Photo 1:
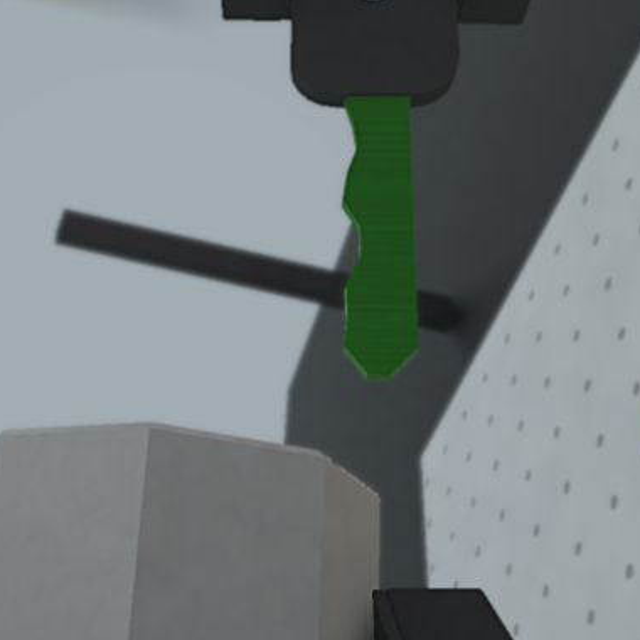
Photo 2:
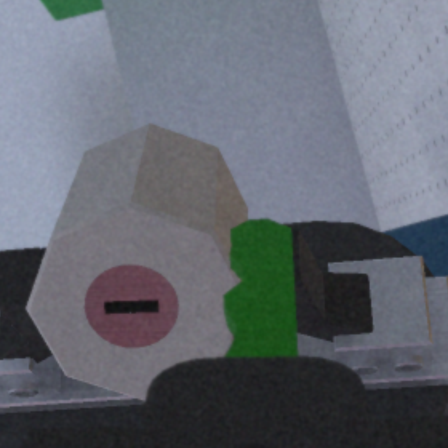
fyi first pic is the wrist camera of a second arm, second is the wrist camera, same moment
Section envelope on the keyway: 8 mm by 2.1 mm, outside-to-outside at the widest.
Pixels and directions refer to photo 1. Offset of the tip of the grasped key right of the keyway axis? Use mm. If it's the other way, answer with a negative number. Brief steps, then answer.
Tip at [378, 377], keyway at [161, 474]
Gap along the axis ≈ 15.9 mm
Pushed straight in, it lands at [376, 535]
Its miss has a component of 216.3 px right
Scale that way ≈ 11.42 px/mm
Offset = 216.3 / 11.42 = 18.9 mm
So: 18.9

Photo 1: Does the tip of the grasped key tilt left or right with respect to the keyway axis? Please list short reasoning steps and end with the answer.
Tip at [378, 377]
30 mm back along its center line: [374, 124]
If it were straight, that would be at [382, 122]
The difference has a component of 8.4 px left
At about 9.07 px/mm, that's 8.4 / 9.07 = 0.9 mm
Its tail end leans asin(0.9 / 30) = 2° that way, so its tip points right
So: Right

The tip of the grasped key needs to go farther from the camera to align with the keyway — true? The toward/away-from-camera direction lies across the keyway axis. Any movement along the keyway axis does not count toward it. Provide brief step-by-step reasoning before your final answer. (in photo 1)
Photo 1: tip at [378, 377], keyway at [161, 474]
Photo 2: tip at [259, 225], keyway at [131, 306]
Let g be the gap along the axis, d the offset away from photo 1's camera, and s the offset to the right in photo 1
s ≈ 18.9 mm
In photo 1 it looks 11.8 mm out along the axis: 0.98 g - 0.22 d + 0.02 s = 11.8
In photo 2 it looks -12.5 mm out along the axis: 0.5 g - 0.84 d - 0.21 s = -12.5
Solving: g = 16.1 mm, d = 19.7 mm
So: No

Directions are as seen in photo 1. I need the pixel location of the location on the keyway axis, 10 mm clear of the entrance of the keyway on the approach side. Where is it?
[172, 358]

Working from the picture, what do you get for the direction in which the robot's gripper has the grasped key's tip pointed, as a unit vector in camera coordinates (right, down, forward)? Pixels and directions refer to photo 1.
[-0.07, 0.92, -0.39]

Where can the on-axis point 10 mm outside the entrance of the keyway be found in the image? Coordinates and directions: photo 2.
[124, 343]

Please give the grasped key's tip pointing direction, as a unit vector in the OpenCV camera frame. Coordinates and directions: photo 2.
[0.02, -0.32, 0.95]

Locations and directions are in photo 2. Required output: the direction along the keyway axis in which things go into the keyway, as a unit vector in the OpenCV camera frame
[-0.01, -0.34, 0.94]

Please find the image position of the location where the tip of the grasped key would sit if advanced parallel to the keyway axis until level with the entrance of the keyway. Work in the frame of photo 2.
[256, 177]
